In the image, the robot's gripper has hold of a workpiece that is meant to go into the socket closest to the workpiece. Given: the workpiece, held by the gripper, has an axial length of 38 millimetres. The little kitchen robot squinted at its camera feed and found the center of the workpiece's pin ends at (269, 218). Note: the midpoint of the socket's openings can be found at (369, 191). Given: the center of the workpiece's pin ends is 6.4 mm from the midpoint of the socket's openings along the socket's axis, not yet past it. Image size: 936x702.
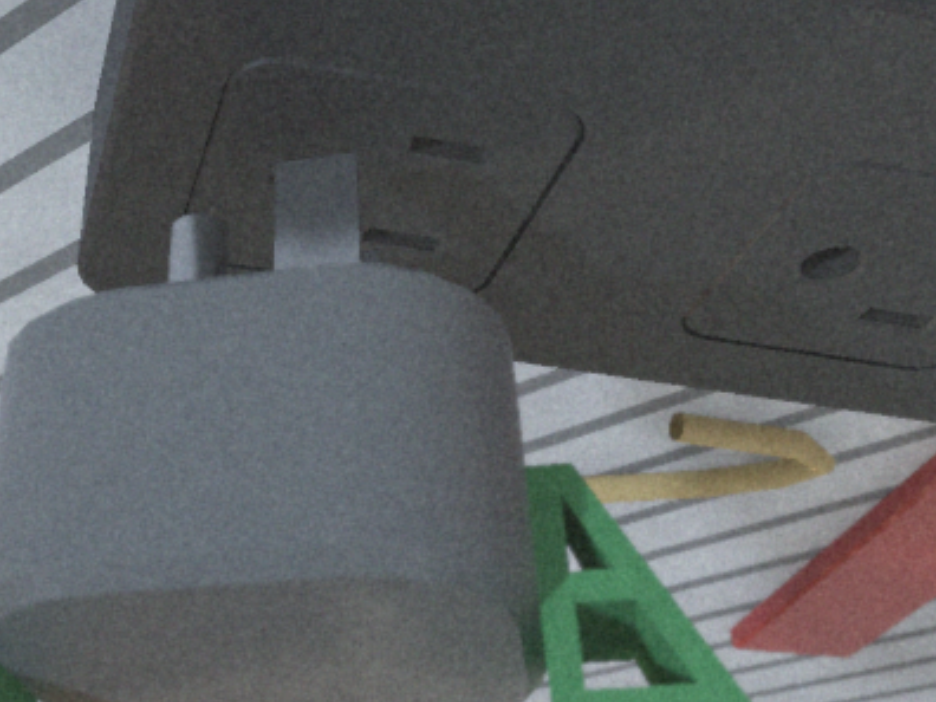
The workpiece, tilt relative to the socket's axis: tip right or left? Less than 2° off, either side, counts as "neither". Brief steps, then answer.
Tip at (269, 218)
30 mm back along its center line: (265, 555)
If it were straight, that would be at (265, 555)
The difference has a component of 0.0 px right
At about 14.33 px/mm, that's 0.0 / 14.33 = 0.0 mm
Its rear end leans asin(0.0 / 30) = 0° that way
So: neither

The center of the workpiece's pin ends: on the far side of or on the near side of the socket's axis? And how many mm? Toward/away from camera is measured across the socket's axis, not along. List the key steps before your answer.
Tip at (269, 218), socket at (369, 191)
Gap along the axis ≈ 6.4 mm
Pushed straight in, it lands at (269, 159)
Its miss has a component of 34.5 px to the near side
Scale that way ≈ 7.52 px/mm
Offset = 34.5 / 7.52 = 4.6 mm
So: 4.6 mm to the near side

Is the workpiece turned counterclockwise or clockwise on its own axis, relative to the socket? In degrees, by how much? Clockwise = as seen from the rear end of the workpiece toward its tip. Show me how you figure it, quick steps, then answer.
Across its tip, its midline runs from (173, 230) to (368, 205)
Matched to the socket, that would run from (171, 202) to (364, 233)
So it's rolled about 26° counterclockwise
So: 26° counterclockwise

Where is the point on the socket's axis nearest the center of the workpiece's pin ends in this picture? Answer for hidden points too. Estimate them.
(372, 249)

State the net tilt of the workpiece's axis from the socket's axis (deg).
0
